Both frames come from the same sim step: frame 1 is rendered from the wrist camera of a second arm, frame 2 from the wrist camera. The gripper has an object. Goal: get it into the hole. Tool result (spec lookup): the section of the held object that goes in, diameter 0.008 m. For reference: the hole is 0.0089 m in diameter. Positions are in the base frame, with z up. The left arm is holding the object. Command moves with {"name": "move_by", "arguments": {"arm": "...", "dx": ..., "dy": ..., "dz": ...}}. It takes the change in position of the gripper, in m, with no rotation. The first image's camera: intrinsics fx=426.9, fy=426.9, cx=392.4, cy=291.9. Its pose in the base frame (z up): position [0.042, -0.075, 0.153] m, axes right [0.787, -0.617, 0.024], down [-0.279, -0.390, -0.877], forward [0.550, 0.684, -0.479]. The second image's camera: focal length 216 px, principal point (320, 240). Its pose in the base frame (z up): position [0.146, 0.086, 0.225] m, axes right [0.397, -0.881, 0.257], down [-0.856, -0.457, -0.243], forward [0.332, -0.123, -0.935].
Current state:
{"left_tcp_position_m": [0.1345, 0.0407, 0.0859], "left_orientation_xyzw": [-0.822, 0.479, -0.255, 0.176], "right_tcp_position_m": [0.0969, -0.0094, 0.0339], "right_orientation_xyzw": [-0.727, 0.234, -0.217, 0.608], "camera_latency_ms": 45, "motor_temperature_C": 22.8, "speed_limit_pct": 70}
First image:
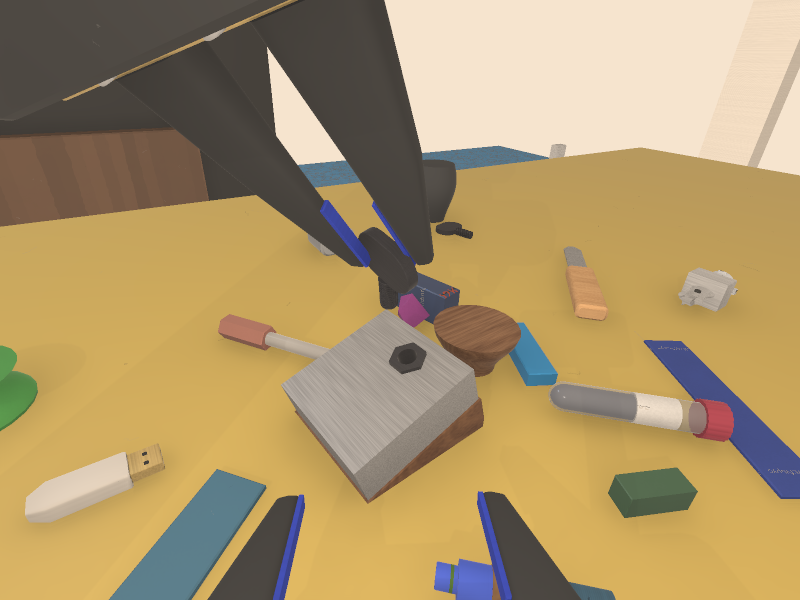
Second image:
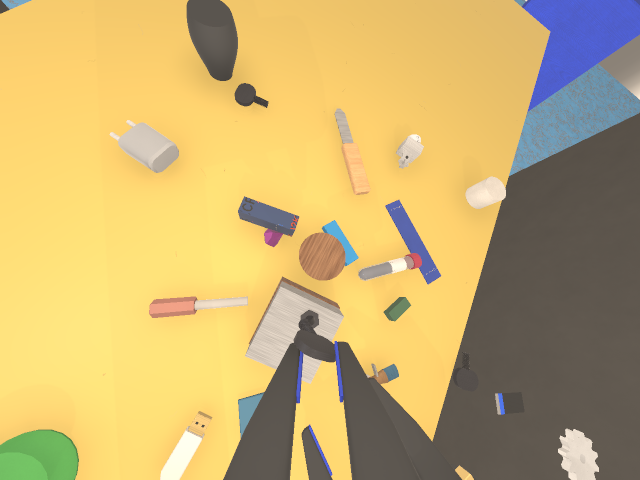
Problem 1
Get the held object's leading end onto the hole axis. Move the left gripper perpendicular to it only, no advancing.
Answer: {"name": "move_by", "arguments": {"arm": "left", "dx": -0.0039, "dy": -0.0095, "dz": -0.0012}}
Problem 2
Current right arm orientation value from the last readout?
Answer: [-0.727, 0.234, -0.217, 0.608]
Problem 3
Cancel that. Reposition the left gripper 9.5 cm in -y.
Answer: {"name": "move_by", "arguments": {"arm": "left", "dx": 0.0000, "dy": -0.0950, "dz": 0.0000}}
